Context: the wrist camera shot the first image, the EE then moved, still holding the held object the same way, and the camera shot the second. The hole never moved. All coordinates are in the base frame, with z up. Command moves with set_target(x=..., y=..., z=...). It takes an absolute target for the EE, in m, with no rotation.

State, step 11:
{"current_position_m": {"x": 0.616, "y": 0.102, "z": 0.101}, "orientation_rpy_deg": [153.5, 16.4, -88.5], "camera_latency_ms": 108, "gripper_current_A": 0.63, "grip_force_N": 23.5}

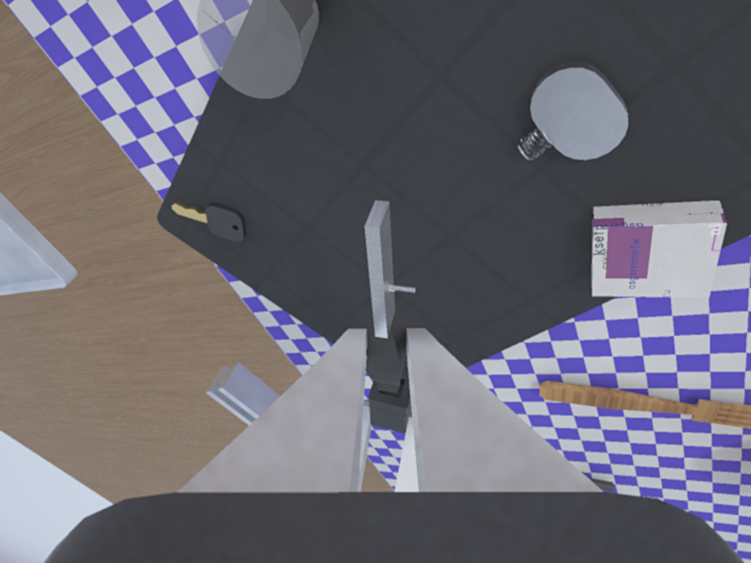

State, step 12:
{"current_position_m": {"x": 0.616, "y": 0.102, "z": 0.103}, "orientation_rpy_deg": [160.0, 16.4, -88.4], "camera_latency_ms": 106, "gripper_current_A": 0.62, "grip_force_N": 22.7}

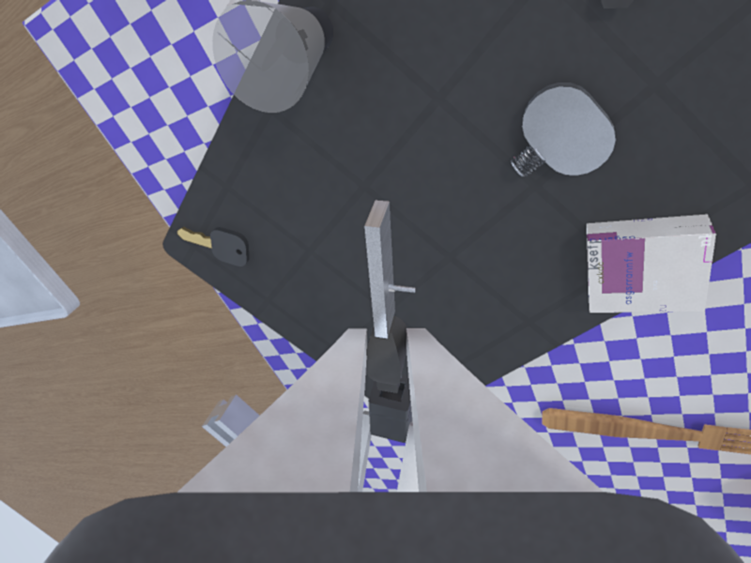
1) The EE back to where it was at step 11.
set_target(x=0.616, y=0.102, z=0.101)
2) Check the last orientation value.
[160.0, 16.4, -88.4]
